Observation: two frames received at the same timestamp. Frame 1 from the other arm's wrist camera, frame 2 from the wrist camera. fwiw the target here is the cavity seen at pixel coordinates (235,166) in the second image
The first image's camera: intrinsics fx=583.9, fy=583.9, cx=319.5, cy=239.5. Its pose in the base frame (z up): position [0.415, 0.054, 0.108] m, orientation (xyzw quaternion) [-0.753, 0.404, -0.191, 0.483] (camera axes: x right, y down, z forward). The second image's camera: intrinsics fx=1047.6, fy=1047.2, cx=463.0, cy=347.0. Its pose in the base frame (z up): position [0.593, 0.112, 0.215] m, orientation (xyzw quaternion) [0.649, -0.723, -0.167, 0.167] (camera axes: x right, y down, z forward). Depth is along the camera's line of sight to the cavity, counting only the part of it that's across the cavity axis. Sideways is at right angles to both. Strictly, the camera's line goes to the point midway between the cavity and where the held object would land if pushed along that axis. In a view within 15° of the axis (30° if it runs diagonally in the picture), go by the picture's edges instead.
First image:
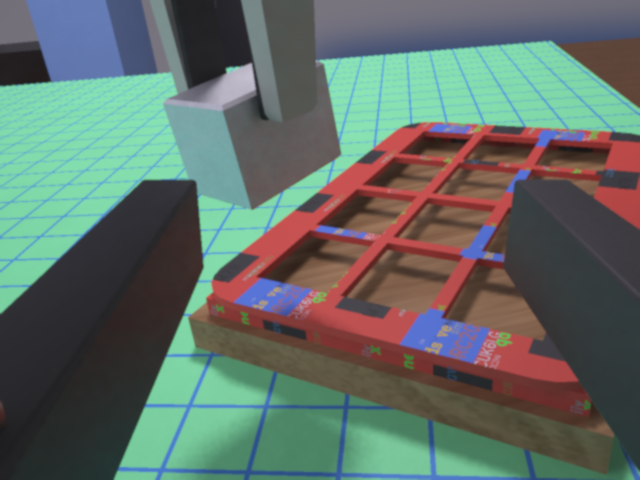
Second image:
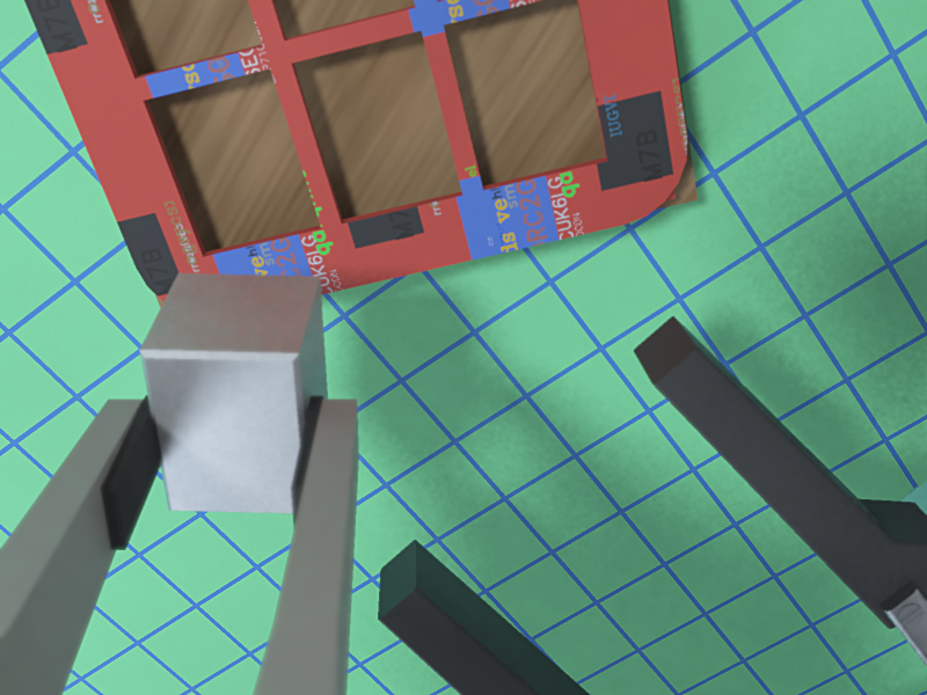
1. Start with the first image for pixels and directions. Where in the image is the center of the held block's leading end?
x=268, y=176
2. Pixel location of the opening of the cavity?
x=317, y=258
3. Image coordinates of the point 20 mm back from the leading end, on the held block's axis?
x=247, y=98
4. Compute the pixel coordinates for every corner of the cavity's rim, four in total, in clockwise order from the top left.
x=255, y=277, x=309, y=229, x=375, y=240, x=327, y=292
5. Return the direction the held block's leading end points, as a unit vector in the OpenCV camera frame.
[0.20, 0.85, 0.49]
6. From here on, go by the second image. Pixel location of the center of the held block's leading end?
x=258, y=351
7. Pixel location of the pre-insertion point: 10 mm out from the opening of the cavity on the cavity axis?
x=225, y=183
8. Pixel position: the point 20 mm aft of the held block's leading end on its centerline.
x=235, y=421
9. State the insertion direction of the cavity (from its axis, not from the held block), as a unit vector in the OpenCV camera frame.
[-0.03, -0.46, 0.89]
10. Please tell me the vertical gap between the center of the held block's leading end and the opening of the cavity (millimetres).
37 mm
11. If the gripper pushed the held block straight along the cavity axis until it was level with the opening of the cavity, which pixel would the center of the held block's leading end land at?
x=285, y=267
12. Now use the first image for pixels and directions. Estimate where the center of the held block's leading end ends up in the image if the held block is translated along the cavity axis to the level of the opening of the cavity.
x=287, y=297
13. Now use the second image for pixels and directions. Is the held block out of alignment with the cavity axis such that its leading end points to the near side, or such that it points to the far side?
Near side
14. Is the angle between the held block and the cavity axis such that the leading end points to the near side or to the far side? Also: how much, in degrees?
Near side, 6 degrees
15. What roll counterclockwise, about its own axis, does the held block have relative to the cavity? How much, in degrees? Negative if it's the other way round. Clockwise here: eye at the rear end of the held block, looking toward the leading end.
-14
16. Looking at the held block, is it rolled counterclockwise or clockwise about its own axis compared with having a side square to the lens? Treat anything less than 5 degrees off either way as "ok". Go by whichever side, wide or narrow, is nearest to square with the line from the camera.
Counterclockwise
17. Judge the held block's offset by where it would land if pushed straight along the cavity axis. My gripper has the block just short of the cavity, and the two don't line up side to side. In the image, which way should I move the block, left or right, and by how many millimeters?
Left, 16 mm
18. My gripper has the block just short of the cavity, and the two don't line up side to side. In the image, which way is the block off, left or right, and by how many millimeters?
Right, 16 mm
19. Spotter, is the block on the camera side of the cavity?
No
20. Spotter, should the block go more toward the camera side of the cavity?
Yes
